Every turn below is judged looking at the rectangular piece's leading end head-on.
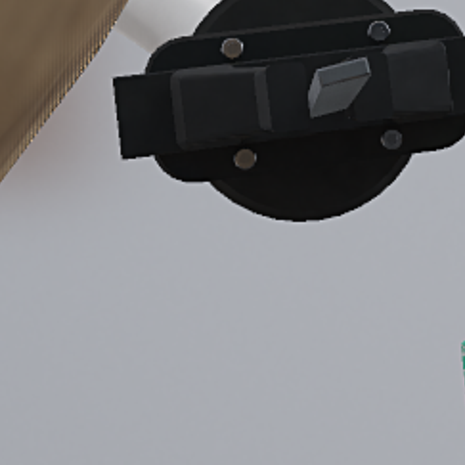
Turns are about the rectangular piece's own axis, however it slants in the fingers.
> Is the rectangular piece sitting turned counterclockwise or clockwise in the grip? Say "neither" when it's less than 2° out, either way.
Counterclockwise
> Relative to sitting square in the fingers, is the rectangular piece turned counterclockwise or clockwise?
Counterclockwise
